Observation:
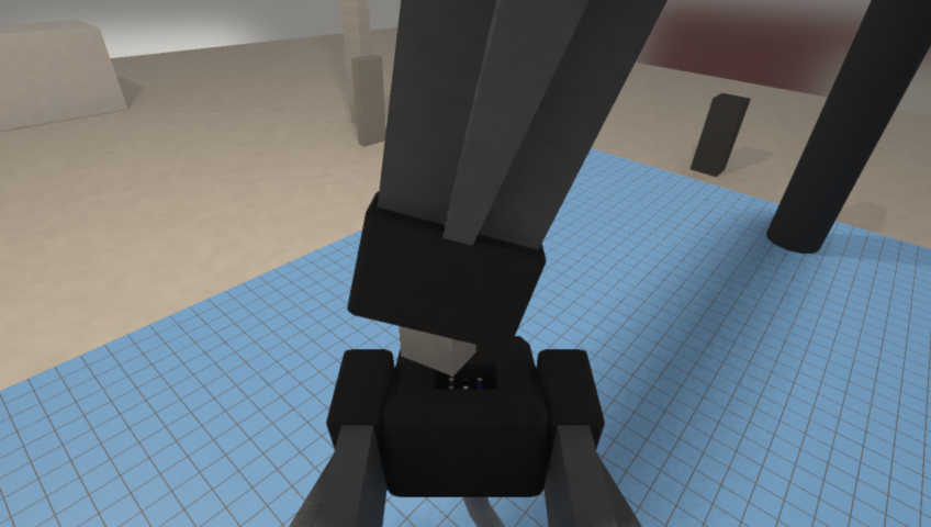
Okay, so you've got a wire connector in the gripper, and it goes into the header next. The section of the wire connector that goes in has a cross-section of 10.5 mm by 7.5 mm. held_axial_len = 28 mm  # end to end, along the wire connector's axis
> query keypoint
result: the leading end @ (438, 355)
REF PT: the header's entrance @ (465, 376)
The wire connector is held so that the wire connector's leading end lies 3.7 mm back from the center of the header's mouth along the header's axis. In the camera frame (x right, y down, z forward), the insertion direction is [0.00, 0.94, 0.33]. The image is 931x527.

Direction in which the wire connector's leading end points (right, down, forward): [-0.01, 0.90, 0.44]
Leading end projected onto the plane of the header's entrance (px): (439, 373)
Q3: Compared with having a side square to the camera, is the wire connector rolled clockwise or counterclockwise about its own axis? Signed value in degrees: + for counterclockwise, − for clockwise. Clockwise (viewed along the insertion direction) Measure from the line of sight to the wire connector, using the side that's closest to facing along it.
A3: -34
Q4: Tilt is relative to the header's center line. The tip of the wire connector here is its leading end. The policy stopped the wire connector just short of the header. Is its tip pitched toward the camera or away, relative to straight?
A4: Its tip is pitched away from the camera.
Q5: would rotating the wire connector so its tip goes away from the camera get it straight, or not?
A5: no
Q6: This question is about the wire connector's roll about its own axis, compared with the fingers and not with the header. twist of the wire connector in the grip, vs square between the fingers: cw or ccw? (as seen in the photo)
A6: cw
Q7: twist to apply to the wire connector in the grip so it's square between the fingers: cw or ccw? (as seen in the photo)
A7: ccw
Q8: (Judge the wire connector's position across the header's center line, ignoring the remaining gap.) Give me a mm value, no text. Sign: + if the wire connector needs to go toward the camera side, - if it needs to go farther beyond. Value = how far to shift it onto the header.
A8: 0.8
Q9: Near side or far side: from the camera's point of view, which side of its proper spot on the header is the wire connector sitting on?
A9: Far side
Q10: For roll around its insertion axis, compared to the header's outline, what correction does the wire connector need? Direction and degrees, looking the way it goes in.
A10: Counterclockwise 30°
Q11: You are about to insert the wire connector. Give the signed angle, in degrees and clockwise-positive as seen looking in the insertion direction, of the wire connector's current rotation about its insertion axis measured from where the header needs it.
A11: +30°
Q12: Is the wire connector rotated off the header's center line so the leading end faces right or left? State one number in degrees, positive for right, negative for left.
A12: 0
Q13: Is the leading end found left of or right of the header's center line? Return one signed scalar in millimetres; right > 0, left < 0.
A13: -4.6
